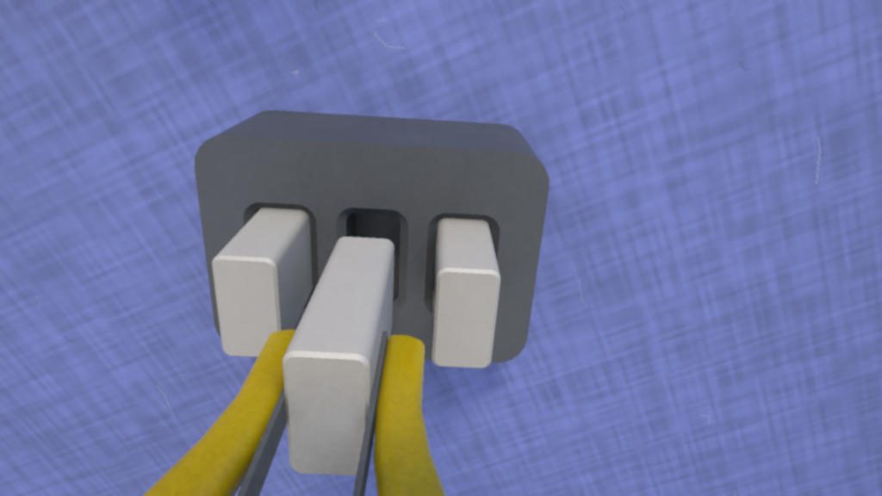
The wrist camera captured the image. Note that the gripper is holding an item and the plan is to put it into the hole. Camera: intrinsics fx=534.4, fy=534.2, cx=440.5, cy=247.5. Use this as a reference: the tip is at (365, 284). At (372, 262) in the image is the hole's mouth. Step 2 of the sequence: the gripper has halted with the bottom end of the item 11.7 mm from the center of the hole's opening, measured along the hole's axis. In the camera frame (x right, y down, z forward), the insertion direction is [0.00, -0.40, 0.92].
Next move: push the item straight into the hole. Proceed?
Yes. It's lined up and straight, so push it straight in.

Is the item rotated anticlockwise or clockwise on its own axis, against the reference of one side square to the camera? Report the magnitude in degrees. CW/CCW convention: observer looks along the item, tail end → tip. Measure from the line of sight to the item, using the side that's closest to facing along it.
Anticlockwise, 14°

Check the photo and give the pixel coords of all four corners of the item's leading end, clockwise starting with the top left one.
(339, 237), (391, 240), (389, 327), (341, 325)

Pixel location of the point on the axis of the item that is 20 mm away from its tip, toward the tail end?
(351, 334)

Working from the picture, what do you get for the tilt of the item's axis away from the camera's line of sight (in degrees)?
29°

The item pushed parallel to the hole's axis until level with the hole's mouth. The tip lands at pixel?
(372, 261)

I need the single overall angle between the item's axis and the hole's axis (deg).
0°
